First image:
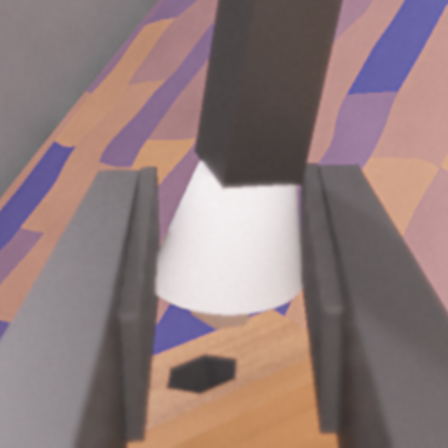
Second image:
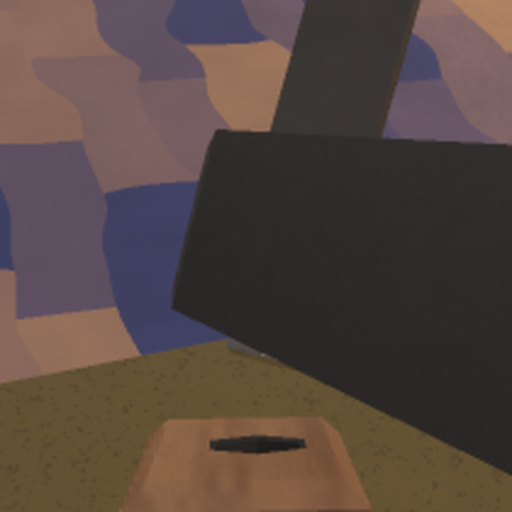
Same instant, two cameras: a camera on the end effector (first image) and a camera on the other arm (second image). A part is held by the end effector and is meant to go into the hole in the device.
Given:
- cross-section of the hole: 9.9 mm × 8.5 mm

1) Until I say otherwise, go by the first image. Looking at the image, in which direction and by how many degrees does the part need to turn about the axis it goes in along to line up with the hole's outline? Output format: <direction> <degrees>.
counterclockwise 7
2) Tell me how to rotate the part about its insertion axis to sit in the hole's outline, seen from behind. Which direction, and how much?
Counterclockwise, 7 degrees
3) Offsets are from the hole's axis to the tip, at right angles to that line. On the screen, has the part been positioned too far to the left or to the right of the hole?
It has been positioned too far to the right.
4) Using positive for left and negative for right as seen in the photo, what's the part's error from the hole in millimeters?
-3.7 mm
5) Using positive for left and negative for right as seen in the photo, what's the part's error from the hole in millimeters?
-3.7 mm
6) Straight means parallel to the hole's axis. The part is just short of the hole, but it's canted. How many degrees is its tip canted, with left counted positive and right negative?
+16°
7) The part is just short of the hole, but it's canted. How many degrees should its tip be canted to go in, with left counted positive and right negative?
-16°
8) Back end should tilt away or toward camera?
away
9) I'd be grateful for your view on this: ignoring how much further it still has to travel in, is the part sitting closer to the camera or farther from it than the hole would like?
farther
